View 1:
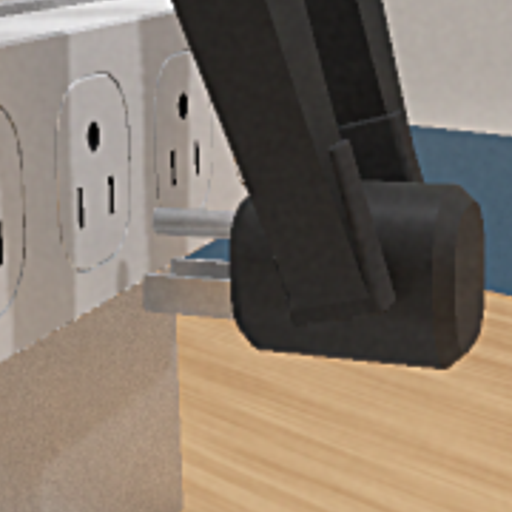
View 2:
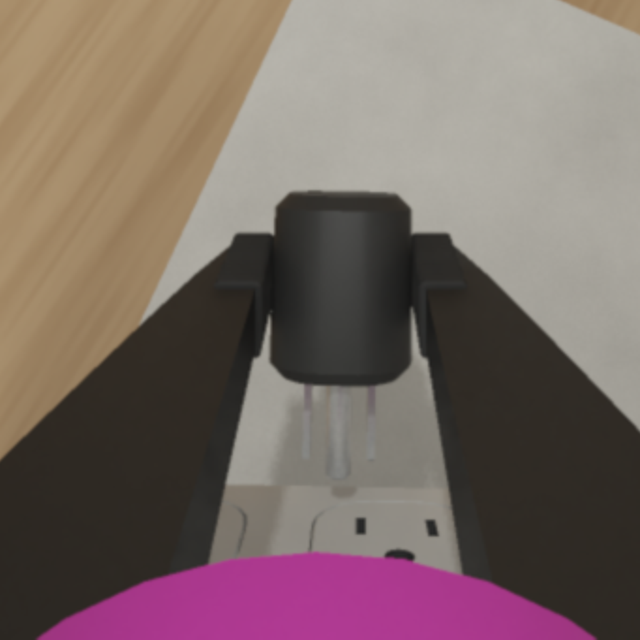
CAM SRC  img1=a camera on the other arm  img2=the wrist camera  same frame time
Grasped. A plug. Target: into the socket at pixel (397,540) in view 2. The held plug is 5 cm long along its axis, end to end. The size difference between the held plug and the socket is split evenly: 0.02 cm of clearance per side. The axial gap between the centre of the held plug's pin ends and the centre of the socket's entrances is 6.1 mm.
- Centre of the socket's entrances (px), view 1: (95, 171)
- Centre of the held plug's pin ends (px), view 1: (157, 254)
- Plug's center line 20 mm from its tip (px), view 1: (273, 262)
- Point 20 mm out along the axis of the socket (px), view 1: (212, 175)
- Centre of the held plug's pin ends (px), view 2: (338, 464)
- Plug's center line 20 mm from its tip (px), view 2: (340, 351)
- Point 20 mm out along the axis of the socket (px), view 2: (398, 410)
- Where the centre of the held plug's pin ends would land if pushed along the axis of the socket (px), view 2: (337, 500)
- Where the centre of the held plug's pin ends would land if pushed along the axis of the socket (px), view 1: (123, 252)
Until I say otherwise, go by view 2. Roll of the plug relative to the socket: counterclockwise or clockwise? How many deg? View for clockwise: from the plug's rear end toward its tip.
0°
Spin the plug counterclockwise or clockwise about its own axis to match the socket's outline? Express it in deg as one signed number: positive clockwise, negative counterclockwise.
0
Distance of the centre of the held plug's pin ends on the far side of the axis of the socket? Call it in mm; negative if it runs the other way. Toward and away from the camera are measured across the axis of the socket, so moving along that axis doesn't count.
15.7
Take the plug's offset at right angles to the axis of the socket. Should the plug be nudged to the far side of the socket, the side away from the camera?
No
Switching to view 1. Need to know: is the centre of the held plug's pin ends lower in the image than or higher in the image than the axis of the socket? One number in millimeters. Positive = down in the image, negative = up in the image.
13.5
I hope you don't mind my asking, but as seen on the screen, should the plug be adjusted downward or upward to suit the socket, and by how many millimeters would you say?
Upward, 13.5 mm
